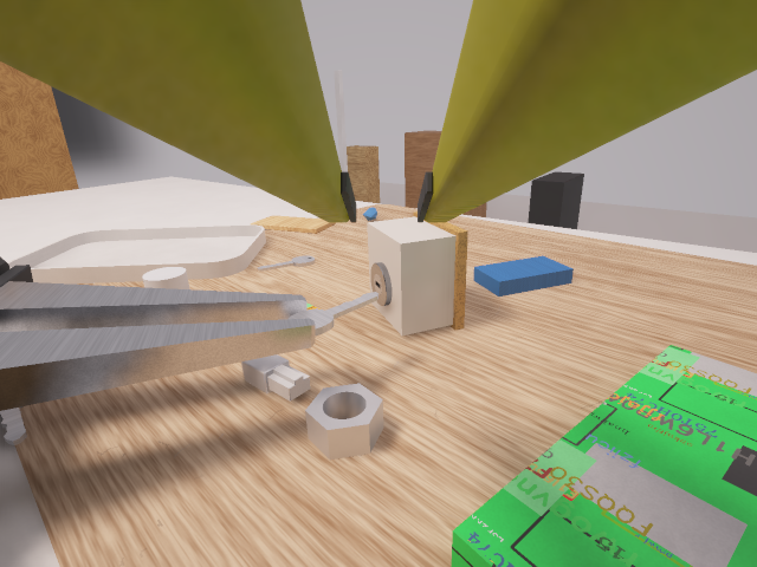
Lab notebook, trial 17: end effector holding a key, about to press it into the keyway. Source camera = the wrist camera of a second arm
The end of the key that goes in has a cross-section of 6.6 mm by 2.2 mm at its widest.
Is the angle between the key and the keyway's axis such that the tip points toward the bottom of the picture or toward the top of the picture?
up
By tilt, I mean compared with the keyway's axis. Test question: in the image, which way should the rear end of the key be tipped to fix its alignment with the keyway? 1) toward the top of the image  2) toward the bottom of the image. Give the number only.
1
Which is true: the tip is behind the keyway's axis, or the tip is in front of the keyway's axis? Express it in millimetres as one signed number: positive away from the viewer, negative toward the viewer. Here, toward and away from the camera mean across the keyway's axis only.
-42.9
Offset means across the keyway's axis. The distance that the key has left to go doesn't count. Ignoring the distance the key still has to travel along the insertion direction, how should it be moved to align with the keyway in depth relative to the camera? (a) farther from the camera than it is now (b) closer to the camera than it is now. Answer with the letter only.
a
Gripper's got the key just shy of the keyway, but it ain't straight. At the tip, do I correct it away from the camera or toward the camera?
Toward
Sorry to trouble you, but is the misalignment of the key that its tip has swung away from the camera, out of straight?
Yes
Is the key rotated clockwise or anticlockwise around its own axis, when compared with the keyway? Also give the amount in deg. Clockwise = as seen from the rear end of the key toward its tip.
Unclear from this view: probably between 35.0° clockwise and 5.0° anticlockwise. I'd look again from closer, or from another side.
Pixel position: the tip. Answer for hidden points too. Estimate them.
(377, 294)
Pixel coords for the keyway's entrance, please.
(377, 284)
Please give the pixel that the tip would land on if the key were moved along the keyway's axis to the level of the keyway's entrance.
(407, 288)
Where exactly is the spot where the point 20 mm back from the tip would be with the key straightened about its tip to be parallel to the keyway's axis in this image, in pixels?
(336, 301)
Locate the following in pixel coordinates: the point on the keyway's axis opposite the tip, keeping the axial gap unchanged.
(351, 289)
